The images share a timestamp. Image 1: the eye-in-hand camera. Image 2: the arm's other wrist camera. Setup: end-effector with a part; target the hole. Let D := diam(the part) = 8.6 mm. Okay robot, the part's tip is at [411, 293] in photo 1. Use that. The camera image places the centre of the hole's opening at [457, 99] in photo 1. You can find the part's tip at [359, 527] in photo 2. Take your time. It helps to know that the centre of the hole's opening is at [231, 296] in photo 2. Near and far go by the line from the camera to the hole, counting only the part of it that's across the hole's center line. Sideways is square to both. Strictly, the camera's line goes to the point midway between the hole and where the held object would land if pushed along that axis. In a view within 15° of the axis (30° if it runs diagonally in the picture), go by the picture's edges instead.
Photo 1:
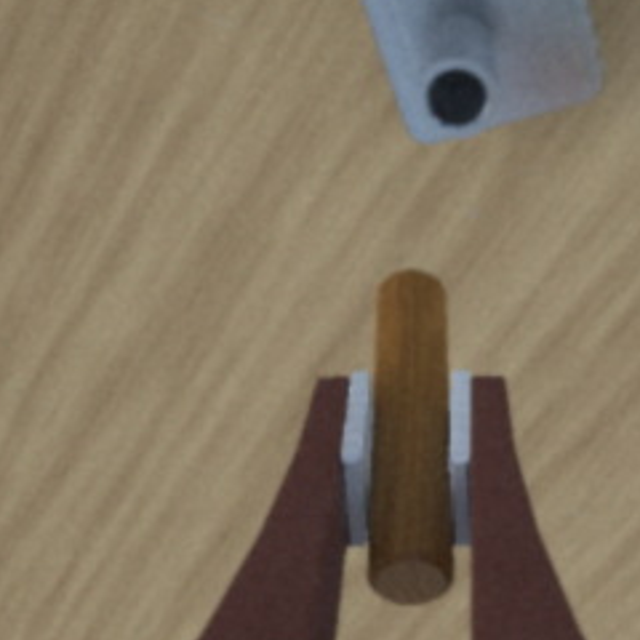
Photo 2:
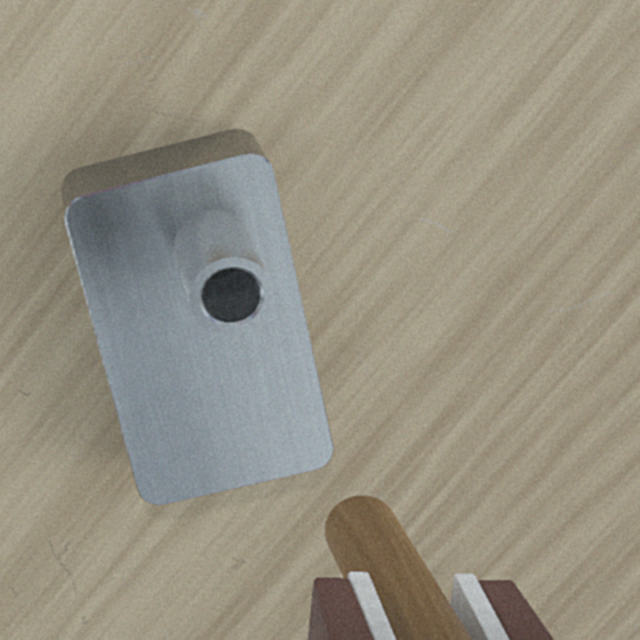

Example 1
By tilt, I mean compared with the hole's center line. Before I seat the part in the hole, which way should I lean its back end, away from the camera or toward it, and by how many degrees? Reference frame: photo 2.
Away from the camera, by 9.4 degrees.
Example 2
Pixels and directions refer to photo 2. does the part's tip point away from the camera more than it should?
yes
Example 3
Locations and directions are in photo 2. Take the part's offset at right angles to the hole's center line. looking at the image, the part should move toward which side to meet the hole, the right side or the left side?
the left side
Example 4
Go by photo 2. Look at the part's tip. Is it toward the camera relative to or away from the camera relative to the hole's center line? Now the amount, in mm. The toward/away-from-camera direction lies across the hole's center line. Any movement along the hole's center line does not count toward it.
2.4 mm away
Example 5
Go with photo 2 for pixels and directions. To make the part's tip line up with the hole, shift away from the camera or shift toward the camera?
Toward
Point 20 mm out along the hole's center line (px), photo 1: [455, 147]
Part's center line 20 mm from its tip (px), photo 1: [411, 404]
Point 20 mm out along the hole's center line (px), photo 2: [252, 350]
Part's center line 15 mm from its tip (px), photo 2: [390, 583]
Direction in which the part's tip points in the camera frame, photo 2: [0.03, -0.15, 0.99]
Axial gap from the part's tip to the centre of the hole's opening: 66.5 mm
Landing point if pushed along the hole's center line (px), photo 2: [261, 299]
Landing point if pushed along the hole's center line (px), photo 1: [427, 97]
